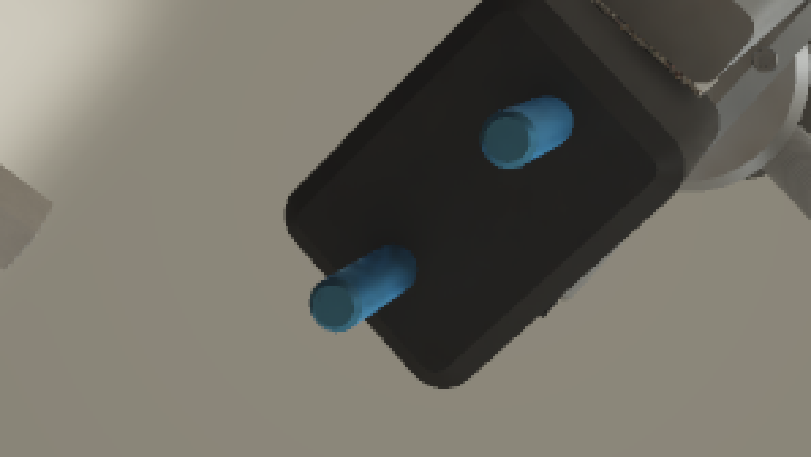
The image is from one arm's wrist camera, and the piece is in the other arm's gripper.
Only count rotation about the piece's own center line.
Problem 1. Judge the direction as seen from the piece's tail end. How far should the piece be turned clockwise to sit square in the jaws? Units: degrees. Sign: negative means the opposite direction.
+5

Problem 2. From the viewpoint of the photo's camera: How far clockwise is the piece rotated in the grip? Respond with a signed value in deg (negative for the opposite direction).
+5

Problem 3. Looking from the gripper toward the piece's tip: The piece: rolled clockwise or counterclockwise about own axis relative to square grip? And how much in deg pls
5° counterclockwise
